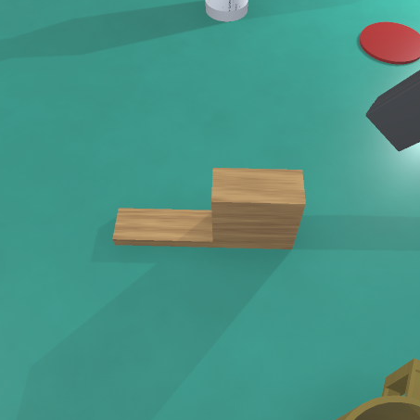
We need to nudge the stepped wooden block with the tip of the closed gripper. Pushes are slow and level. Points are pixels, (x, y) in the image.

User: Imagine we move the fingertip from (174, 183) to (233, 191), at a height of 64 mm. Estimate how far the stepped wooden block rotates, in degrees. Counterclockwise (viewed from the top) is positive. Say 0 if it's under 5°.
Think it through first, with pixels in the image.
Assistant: In the image, it goes mostly right.
The center of mass is at (240, 213). Projected to the push's height, it's at (242, 192).
The push's line passes through the center of mass.
Pushing right, through the center of mass, slides it with almost no turn.
Answer: 0
